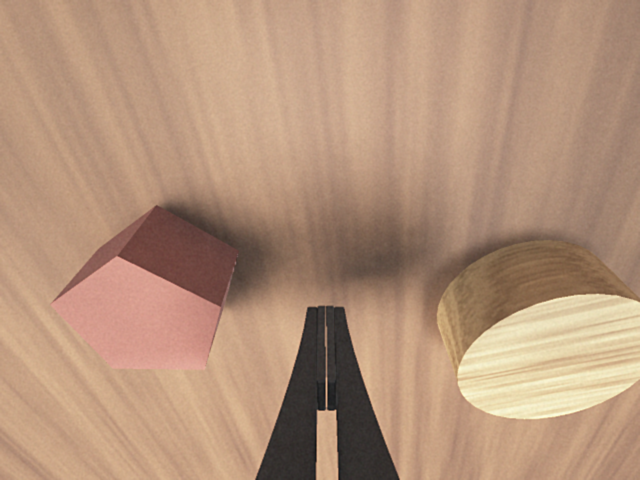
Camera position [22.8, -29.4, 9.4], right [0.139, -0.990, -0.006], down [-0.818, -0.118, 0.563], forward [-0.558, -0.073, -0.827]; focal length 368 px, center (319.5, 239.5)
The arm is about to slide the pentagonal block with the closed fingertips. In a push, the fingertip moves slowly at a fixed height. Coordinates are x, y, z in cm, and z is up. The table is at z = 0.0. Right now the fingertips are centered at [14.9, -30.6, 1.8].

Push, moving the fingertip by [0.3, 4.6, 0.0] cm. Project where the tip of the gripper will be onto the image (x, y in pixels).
[162, 296]

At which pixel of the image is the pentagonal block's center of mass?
[159, 293]

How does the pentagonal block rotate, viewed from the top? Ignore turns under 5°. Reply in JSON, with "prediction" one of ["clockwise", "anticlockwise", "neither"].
{"prediction": "anticlockwise"}

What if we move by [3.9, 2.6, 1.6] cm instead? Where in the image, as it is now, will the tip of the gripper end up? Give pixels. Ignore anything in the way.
[221, 227]

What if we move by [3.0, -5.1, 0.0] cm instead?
[537, 258]
